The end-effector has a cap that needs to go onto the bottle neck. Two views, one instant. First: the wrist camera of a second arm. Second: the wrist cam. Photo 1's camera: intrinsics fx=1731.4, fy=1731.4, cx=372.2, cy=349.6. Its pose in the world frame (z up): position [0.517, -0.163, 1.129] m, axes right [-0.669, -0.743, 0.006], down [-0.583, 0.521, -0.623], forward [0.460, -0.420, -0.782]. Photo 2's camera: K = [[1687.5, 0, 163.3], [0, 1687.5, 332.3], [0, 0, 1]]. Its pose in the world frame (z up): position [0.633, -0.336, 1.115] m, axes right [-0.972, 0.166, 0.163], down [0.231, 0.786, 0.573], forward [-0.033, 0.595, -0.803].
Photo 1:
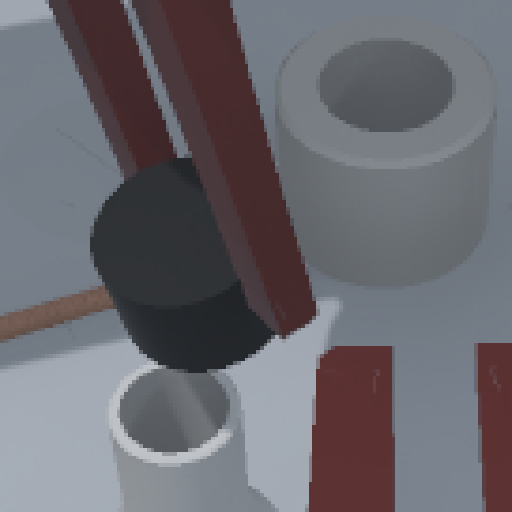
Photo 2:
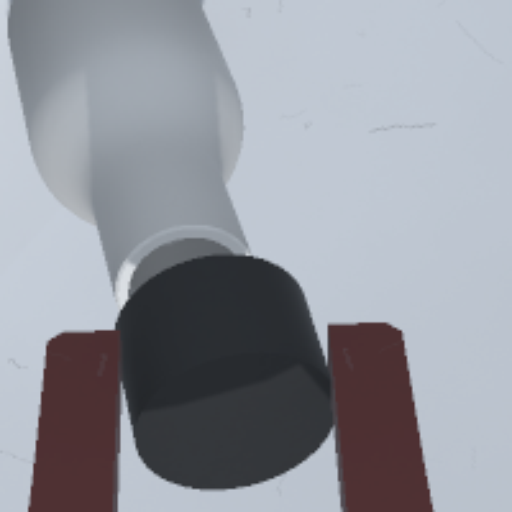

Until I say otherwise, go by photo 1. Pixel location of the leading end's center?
(208, 299)

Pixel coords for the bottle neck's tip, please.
(174, 408)

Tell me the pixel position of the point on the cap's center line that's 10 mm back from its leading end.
(188, 248)

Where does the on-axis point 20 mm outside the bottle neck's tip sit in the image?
(159, 299)

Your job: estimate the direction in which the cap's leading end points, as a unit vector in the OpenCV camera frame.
[0.15, 0.53, 0.84]

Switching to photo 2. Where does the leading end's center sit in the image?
(210, 323)

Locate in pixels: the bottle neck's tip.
(186, 287)

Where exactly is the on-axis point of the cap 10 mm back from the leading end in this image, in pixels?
(229, 397)

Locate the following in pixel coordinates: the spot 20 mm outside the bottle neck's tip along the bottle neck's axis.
(221, 397)

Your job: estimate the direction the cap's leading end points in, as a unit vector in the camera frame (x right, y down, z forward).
[-0.17, -0.71, 0.68]

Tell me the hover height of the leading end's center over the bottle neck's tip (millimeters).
16 mm

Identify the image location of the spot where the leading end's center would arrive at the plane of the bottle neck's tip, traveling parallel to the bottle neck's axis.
(183, 240)

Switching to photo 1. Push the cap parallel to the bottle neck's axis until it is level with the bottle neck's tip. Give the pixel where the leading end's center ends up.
(217, 383)

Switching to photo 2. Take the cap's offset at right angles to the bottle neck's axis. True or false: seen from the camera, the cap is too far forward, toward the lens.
True

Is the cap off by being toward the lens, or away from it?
Toward the lens, 6 mm.

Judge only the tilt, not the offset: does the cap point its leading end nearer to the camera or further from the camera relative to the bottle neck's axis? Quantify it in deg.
Nearer, 11 deg

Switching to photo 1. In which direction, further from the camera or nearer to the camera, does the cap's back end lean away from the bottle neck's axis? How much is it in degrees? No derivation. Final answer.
Nearer, 5 deg

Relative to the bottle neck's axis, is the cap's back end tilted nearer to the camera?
Yes
